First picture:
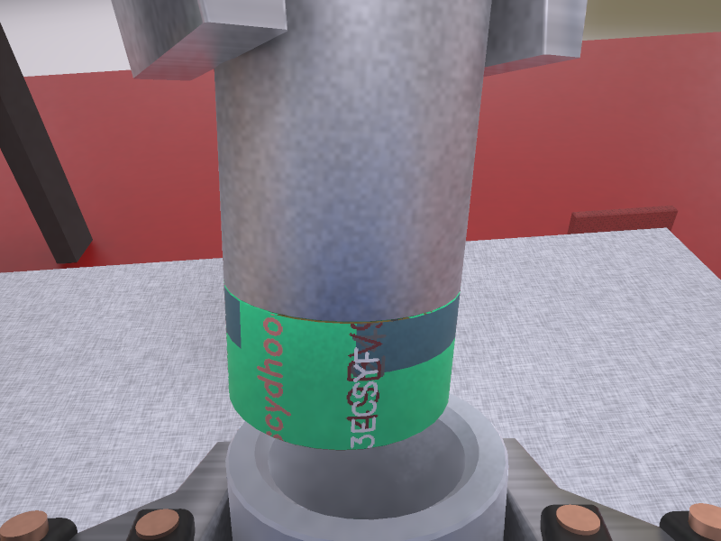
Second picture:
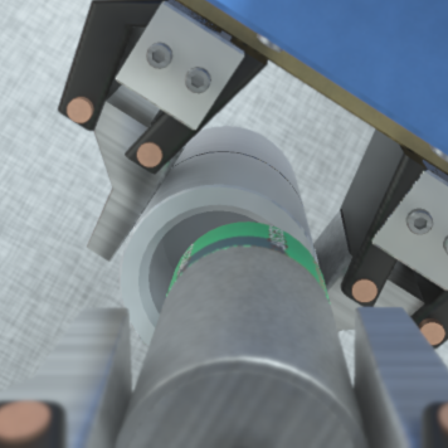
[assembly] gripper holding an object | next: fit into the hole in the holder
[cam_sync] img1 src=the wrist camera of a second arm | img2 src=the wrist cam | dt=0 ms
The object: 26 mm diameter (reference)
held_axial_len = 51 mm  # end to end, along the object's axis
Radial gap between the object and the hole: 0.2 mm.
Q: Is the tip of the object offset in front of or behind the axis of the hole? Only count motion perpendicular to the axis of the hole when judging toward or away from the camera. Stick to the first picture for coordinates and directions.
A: In front
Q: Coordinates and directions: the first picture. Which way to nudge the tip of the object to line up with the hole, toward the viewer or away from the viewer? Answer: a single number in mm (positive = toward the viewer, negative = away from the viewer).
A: -4.7
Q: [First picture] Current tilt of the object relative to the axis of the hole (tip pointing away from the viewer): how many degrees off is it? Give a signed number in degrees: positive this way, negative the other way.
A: +3
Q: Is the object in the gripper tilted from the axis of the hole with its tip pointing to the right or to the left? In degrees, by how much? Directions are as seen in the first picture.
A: 3° left
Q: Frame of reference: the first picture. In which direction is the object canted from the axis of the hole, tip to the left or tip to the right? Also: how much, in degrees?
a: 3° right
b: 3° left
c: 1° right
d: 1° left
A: b
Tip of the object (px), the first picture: x=340, y=383
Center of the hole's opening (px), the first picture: x=366, y=439
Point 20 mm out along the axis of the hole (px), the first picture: x=365, y=298
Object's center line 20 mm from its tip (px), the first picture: x=345, y=220
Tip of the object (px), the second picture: x=247, y=298
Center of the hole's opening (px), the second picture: x=219, y=283
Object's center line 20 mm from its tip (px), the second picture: x=246, y=351
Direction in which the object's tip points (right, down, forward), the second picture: [0.05, -0.05, 1.00]
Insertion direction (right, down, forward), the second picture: [0.04, -0.12, 0.99]
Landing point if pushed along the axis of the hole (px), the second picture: x=247, y=271
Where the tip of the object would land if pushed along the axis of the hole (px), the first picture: x=341, y=461
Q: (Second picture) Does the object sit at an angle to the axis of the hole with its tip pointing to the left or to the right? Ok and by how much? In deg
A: 1° right
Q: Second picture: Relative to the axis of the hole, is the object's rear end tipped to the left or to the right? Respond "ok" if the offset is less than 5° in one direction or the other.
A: ok
